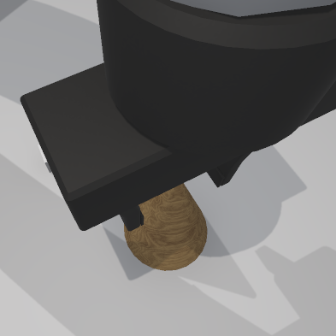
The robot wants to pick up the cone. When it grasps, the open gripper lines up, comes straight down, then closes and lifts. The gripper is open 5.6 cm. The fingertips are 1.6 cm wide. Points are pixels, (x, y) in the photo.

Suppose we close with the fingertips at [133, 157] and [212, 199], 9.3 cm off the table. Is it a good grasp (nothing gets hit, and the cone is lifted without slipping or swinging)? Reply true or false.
true
